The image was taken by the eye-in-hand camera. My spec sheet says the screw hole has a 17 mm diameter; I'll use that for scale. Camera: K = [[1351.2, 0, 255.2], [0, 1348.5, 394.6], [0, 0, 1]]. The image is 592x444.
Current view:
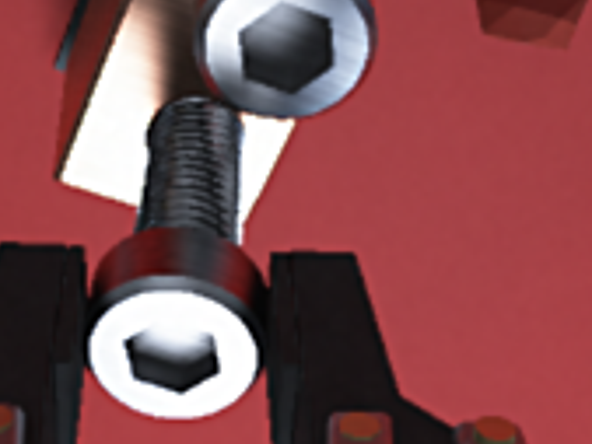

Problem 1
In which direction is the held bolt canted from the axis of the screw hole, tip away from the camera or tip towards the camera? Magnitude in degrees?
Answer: 1.3 deg away

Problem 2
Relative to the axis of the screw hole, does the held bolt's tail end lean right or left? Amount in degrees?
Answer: 4.1 deg left

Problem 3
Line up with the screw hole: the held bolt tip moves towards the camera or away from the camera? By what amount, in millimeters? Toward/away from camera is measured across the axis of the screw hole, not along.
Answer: 1 mm away

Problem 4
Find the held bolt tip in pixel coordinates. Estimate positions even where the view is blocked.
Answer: (199, 137)

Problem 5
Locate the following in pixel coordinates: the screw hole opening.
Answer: (195, 140)

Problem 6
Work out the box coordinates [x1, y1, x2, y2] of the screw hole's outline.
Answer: [143, 94, 248, 183]

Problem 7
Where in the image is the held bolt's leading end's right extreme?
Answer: (243, 139)

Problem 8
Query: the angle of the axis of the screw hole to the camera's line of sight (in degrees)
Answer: 33.5

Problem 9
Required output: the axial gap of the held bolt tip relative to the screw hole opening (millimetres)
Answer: 1

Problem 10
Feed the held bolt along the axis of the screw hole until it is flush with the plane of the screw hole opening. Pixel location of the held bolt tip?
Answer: (199, 135)

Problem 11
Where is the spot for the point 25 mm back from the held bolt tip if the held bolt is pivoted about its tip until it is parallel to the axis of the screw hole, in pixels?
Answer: (200, 232)

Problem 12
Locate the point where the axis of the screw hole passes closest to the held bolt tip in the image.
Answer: (195, 142)
